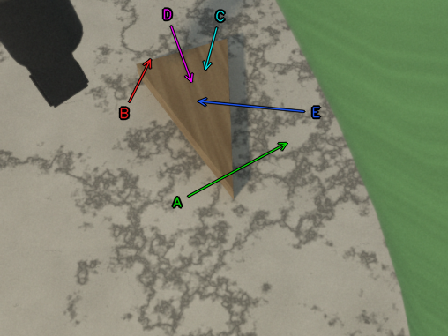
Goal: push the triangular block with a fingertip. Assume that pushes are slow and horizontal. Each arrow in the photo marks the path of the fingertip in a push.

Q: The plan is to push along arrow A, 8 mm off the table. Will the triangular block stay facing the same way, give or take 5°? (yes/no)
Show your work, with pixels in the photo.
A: The push goes from (188, 196) to (286, 143).
In the photo, it goes mostly right.
The center of mass is at (198, 100).
The push's line passes below the center of mass.
Pushing right, below the center of mass, turns it counterclockwise.
Answer: no
